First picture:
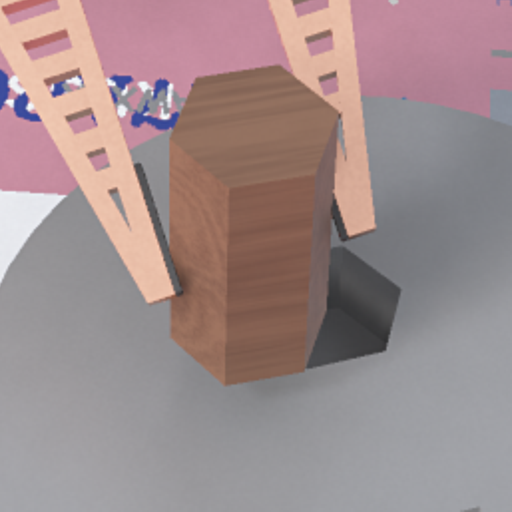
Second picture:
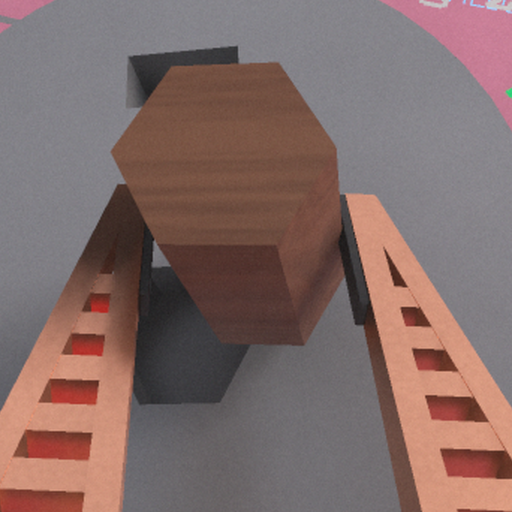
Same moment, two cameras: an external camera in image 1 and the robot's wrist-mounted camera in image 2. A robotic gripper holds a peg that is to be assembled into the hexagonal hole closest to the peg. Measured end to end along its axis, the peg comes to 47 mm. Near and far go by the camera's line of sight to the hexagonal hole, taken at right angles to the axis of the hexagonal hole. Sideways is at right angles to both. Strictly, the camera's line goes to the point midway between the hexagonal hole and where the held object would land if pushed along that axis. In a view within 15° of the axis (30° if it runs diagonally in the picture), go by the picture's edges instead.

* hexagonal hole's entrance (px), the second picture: (180, 332)
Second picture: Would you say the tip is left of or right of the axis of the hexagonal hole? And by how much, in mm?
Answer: right, 16.5 mm
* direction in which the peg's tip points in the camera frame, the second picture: [0.19, 0.47, 0.86]
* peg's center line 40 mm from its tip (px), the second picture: (229, 175)
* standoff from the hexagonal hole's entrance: 8.7 mm
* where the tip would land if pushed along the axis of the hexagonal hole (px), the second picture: (269, 289)
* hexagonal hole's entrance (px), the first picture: (325, 306)
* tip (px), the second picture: (263, 274)
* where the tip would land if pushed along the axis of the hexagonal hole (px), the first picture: (247, 357)
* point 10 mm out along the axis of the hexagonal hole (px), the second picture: (168, 317)
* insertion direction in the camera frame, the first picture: [-0.02, 0.69, 0.72]
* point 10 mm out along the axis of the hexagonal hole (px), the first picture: (327, 267)
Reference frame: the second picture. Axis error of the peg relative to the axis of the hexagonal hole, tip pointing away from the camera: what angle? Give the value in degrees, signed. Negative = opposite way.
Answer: 0
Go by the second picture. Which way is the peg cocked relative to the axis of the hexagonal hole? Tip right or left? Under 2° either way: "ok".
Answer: ok
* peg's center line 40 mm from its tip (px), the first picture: (253, 158)
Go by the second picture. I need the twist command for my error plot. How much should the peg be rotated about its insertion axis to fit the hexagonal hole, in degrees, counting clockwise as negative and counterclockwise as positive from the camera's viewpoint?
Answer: 3°
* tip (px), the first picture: (248, 323)
